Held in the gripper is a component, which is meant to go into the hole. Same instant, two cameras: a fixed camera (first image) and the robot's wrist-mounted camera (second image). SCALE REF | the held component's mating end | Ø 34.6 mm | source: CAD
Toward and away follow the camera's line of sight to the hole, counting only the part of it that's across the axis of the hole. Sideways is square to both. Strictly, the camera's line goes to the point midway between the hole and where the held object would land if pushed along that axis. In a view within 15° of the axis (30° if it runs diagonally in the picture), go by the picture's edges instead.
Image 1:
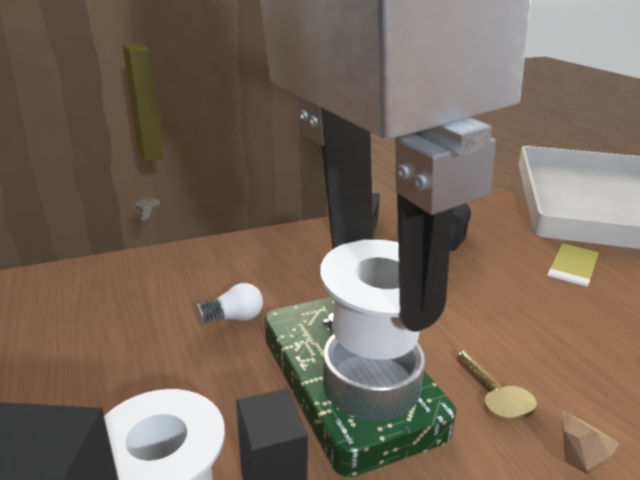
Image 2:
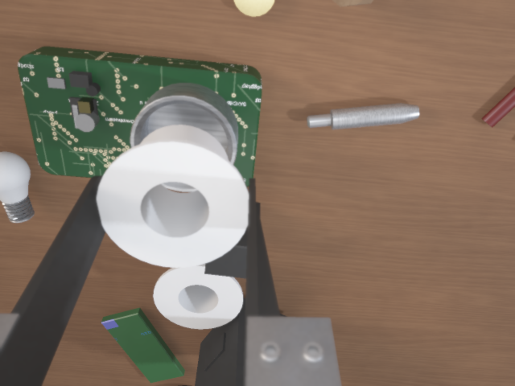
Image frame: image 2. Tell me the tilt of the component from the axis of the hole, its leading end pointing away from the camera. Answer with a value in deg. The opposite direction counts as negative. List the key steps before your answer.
Leading end at (182, 168)
20 mm back along its center line: (177, 198)
If it were straight, that would be at (172, 198)
The difference has a component of 1.5 px toward the camera
At about 2.54 px/mm, that's 1.5 / 2.54 = 0.6 mm
Its rear end leans asin(0.6 / 20) = 2° that way, so its leading end points away from the camera
=> 2
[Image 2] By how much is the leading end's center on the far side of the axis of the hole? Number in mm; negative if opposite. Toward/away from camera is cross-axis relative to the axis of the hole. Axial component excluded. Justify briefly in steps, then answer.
Image 2: leading end at (182, 168), hole at (183, 147)
Image 1: leading end at (375, 328), hole at (374, 353)
Let g be the gap along the axis, d the offset away from image 2's camera, and s the offset to the right in image 2
s ≈ 2.1 mm
In image 2 it looks 7.4 mm out along the axis: 0.46 g + 0.89 d - 0.01 s = 7.4
In image 1 it looks 9.7 mm out along the axis: 0.77 g - 0.16 d - 0.61 s = 9.7
Solving: g = 14.4 mm, d = 0.9 mm
=> 0.9
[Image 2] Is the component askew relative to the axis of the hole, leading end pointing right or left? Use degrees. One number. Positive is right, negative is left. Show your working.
Leading end at (182, 168)
20 mm back along its center line: (177, 198)
If it were straight, that would be at (172, 198)
The difference has a component of 4.4 px right
At about 3.13 px/mm, that's 4.4 / 3.13 = 1.4 mm
Its rear end leans asin(1.4 / 20) = 4° that way, so its leading end points left
=> -4
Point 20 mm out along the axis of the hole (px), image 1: (377, 314)
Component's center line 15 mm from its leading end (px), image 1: (379, 299)
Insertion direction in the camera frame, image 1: [-0.02, 0.88, 0.47]
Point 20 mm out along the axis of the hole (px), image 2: (174, 172)
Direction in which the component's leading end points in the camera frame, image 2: [-0.08, -0.53, 0.85]
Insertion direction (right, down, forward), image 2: [0.00, -0.53, 0.85]
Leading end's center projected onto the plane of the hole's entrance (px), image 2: (188, 151)
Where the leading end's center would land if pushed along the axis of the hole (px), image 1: (372, 356)
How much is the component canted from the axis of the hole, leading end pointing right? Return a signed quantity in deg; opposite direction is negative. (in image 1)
-3
